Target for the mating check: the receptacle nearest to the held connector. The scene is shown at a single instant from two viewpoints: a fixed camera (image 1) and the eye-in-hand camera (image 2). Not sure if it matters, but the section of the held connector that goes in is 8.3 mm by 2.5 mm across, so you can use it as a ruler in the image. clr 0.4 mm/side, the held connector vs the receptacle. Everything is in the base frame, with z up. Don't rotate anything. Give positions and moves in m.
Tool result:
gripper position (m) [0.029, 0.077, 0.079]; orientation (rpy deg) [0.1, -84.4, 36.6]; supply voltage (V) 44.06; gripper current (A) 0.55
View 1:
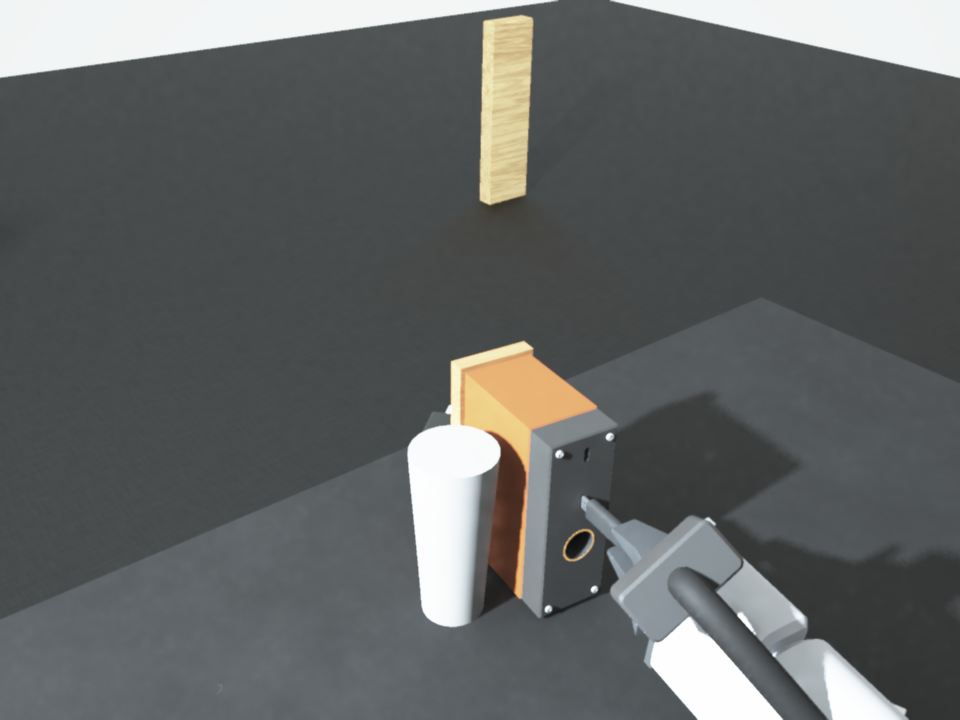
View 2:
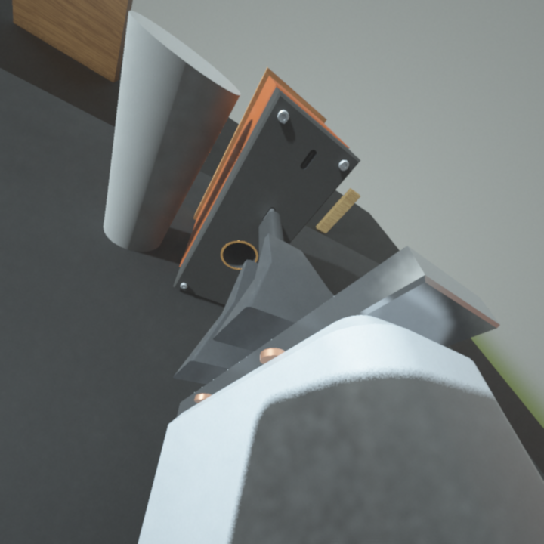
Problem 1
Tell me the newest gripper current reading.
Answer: 0.55 A
